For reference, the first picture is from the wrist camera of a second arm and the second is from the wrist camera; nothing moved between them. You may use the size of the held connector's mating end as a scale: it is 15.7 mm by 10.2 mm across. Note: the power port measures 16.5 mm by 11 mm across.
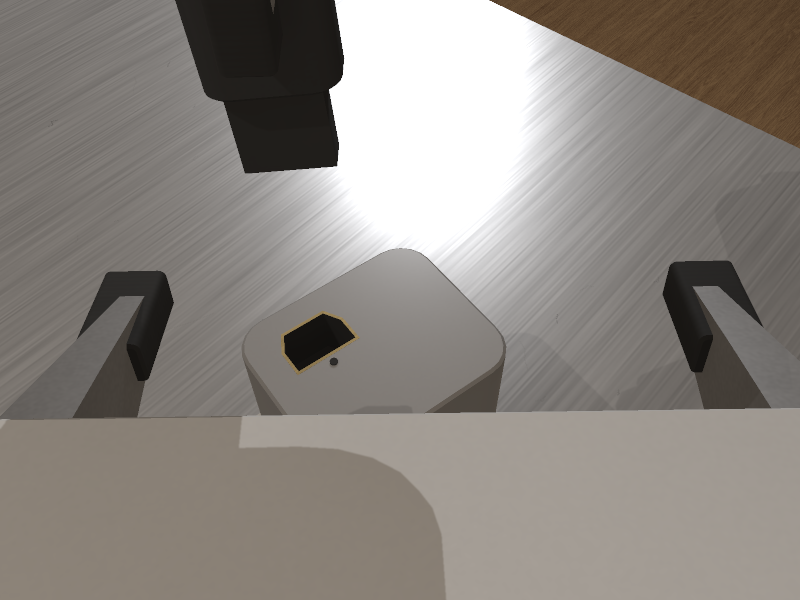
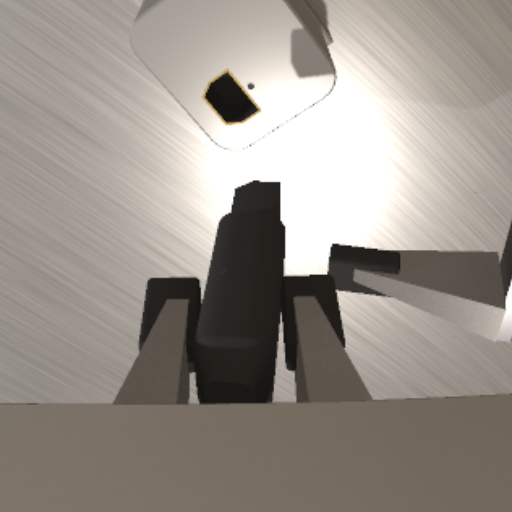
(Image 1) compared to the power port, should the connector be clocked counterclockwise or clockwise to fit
counterclockwise
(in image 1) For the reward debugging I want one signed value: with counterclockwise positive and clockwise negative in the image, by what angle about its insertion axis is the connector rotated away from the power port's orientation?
-36°
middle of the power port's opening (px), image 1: [315, 339]
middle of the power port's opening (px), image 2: [229, 100]
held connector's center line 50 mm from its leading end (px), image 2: [232, 385]
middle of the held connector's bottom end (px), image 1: [293, 152]
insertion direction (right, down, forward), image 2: [0.01, -0.65, 0.76]
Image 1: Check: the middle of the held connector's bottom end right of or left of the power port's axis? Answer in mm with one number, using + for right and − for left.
2.0
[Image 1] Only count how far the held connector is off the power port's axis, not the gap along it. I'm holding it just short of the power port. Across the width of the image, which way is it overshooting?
To the right.
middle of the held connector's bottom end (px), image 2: [258, 208]
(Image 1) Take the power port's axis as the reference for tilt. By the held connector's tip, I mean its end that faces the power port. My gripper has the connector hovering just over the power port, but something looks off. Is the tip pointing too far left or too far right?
Too far right.
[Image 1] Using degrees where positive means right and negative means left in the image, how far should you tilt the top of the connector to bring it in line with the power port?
4°
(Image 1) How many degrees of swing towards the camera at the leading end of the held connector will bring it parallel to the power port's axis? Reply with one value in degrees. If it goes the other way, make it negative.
-7
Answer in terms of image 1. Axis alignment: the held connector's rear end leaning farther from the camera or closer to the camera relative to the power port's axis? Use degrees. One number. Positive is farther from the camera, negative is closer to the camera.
7
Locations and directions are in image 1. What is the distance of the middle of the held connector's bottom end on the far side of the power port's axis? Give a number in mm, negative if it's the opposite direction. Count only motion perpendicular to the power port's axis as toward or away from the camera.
-7.7
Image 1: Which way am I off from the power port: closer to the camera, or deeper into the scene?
Closer to the camera.
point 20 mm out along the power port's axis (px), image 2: [228, 128]
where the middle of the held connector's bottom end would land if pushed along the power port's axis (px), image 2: [252, 90]
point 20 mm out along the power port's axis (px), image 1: [306, 289]
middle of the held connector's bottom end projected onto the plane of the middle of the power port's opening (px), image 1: [327, 363]
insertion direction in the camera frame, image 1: [0.01, 0.60, 0.80]
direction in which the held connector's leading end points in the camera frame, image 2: [0.12, -0.71, 0.69]
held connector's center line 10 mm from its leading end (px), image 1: [282, 102]
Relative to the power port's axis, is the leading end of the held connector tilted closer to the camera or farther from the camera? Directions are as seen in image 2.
closer
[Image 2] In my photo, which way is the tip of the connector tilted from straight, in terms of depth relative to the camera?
Toward the camera
